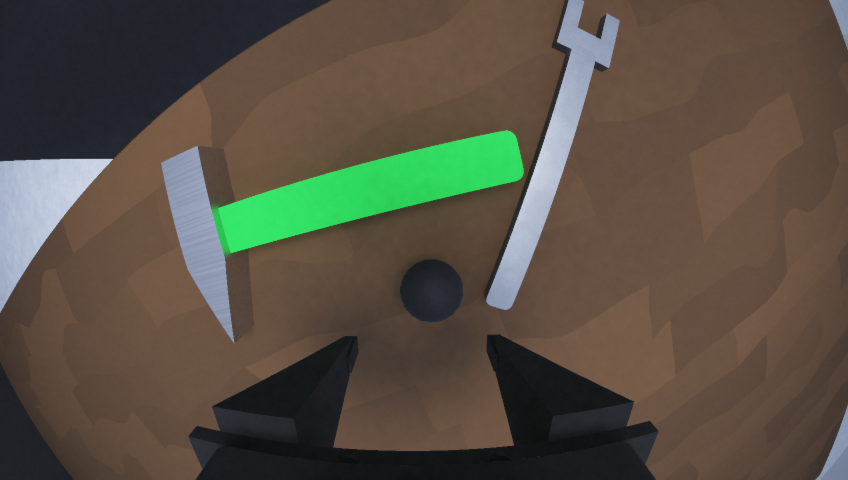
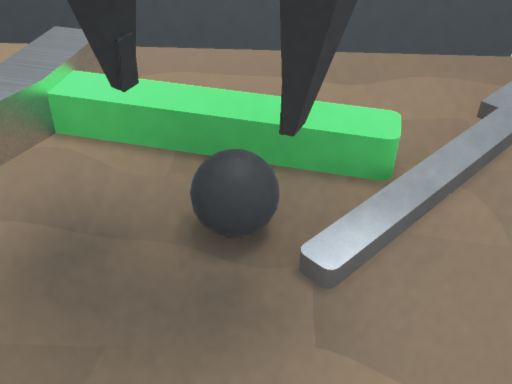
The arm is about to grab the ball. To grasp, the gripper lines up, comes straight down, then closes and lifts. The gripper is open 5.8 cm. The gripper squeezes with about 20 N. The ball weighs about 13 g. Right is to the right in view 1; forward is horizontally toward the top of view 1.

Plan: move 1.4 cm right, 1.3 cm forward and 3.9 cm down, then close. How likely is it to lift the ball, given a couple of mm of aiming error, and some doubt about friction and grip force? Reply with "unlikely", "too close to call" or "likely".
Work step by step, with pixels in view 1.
Open fingertips: (393, 290) and (500, 288)
Their height above the table: 2.0 cm
Way in: clear.
The fingers overlap it by 1.4 cm from their tips.
Width at the pads: 3.3 cm
Once gripped, the pads press on it about 10° from head-on.
Weight: about 13 g
Center of mass: (431, 291), 0.2 cm horizontally from the middle of where it's gripped
The pads can hold that.
Answer: likely

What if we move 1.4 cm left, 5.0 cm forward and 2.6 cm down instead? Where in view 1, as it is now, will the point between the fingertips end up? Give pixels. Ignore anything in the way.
(393, 224)
